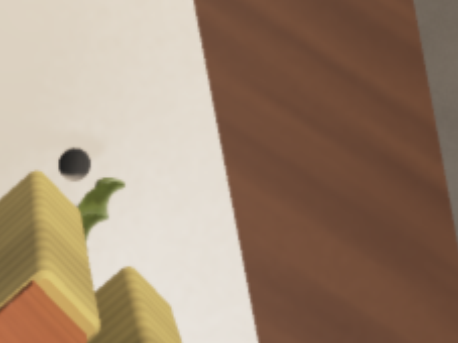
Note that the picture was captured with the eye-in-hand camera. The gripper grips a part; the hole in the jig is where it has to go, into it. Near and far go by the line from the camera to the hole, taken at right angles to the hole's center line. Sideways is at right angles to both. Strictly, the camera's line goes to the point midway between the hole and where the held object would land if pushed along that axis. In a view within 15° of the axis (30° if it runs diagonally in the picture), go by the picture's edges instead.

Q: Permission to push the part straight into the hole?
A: Not yet. Tilt the part's rear end 27° toward the top of the picture and 19° to the far side, pivoting on its leading end. Move the part 4 mm to the near side. Then push it straight in.
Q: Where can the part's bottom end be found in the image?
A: [110, 184]
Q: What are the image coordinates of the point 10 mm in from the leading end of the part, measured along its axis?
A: [92, 213]
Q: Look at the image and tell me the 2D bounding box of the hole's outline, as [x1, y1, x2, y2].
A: [58, 147, 90, 181]
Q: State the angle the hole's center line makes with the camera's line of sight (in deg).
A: 16°
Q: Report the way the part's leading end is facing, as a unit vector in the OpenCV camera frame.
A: [0.33, -0.24, 0.91]
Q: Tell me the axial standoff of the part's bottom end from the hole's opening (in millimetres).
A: 8 mm
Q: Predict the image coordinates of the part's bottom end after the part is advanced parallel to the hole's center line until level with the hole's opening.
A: [95, 174]
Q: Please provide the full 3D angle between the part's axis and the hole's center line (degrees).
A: 32°
